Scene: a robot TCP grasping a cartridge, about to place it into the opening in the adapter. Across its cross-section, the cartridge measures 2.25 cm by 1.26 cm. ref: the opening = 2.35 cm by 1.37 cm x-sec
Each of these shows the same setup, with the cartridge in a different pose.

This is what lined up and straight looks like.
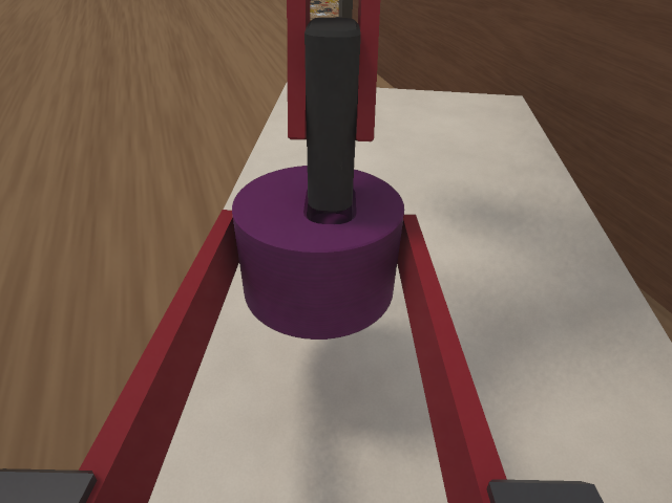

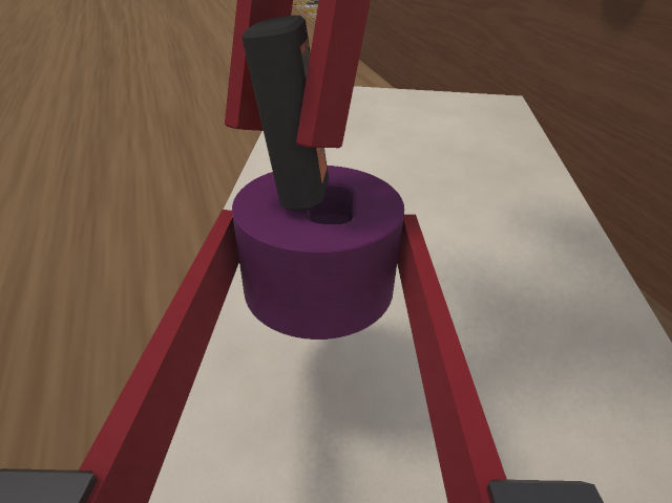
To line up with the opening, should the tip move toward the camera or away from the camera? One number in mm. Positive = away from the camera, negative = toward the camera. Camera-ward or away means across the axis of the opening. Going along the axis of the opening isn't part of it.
-0.7
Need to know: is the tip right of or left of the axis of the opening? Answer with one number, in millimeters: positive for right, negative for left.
-7.3
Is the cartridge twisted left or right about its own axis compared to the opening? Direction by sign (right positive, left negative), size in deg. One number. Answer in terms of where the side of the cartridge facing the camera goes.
-6
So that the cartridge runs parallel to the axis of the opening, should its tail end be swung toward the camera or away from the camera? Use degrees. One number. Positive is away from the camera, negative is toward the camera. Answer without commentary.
-1
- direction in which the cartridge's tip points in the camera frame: [0.12, 0.80, 0.58]

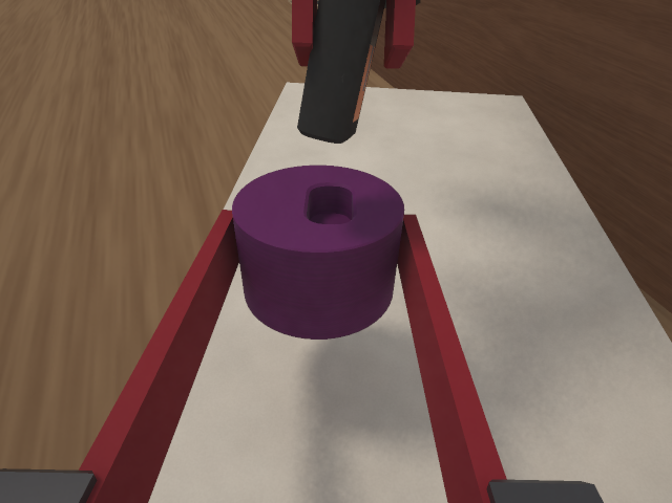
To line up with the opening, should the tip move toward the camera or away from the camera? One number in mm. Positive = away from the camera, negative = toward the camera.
7.2
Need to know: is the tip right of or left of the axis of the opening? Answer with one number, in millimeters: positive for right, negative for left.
-1.1
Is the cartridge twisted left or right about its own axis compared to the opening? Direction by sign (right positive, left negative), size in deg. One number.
-12
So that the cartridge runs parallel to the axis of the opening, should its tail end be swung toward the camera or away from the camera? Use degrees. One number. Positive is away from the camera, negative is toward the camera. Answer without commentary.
-11
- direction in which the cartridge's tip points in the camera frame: [-0.21, 0.88, 0.42]

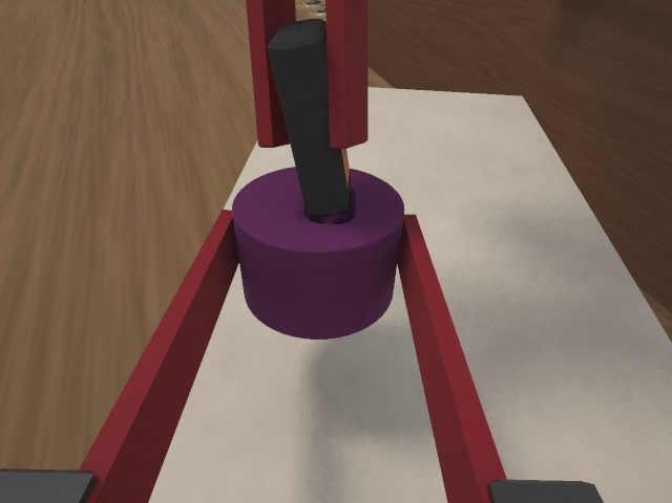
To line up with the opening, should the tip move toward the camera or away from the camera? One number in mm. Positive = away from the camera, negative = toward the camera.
0.3
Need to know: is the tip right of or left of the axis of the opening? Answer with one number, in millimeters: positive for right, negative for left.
-0.3
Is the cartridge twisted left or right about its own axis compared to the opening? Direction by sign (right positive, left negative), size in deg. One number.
-4
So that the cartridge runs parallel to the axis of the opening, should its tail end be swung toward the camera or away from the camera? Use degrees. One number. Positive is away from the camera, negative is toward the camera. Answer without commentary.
3
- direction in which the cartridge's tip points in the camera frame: [0.15, 0.76, 0.63]

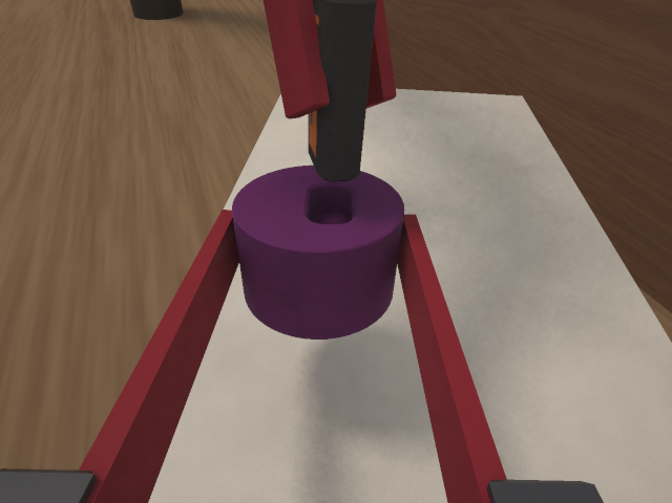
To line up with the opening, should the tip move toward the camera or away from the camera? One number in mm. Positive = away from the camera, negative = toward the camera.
-6.3
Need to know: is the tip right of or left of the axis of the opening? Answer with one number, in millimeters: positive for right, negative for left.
0.6
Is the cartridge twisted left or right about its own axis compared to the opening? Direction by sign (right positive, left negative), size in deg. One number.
15
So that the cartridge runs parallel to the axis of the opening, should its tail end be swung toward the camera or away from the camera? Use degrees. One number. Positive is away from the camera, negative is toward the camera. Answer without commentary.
4
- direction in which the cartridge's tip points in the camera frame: [-0.05, 0.76, 0.65]

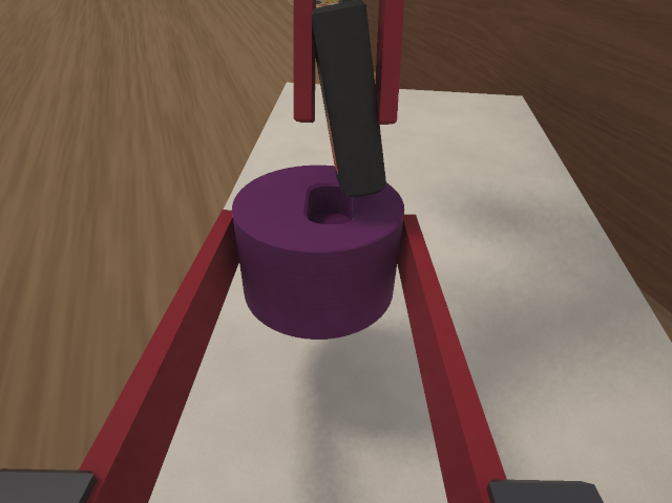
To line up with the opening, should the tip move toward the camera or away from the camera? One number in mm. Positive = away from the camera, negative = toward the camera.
0.5
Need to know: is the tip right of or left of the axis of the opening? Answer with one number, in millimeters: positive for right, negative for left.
8.7
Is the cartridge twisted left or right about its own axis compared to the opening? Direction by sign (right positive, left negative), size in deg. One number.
8
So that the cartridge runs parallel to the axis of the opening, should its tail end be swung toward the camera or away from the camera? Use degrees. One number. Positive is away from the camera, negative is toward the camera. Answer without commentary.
-7
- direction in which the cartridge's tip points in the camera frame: [0.16, 0.86, 0.48]

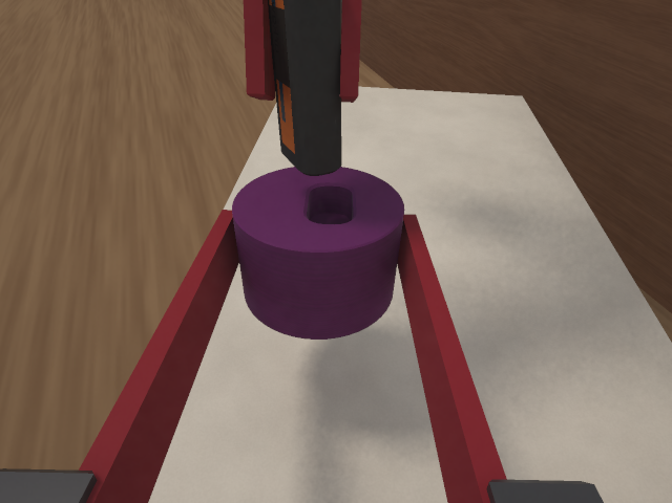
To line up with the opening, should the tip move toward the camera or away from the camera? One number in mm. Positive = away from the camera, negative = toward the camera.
-1.7
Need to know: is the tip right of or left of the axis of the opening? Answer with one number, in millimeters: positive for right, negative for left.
-5.8
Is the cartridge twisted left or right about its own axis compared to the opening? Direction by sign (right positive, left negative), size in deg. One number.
26
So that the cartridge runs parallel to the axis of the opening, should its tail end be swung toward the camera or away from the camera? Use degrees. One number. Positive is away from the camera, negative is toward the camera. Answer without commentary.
0
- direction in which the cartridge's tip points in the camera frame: [0.01, 0.81, 0.59]

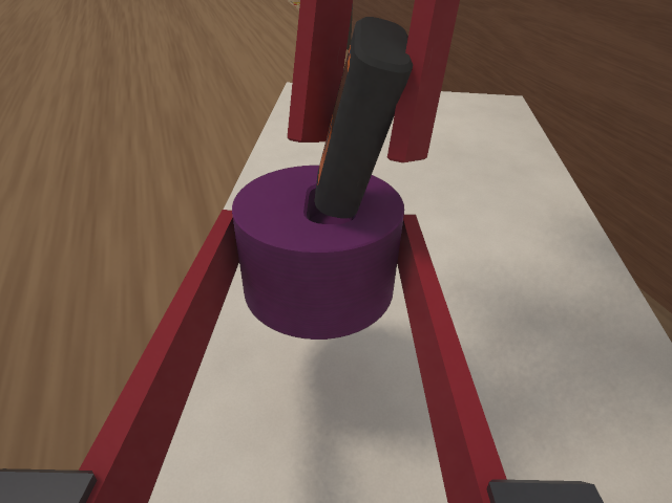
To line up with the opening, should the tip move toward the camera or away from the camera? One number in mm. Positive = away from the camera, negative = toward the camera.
1.0
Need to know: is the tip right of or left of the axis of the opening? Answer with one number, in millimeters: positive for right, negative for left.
1.8
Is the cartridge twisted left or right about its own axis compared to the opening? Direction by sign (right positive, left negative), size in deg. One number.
0
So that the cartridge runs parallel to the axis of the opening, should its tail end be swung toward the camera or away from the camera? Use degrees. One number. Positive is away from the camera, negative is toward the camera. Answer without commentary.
14
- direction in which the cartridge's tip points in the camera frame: [-0.22, 0.61, 0.76]
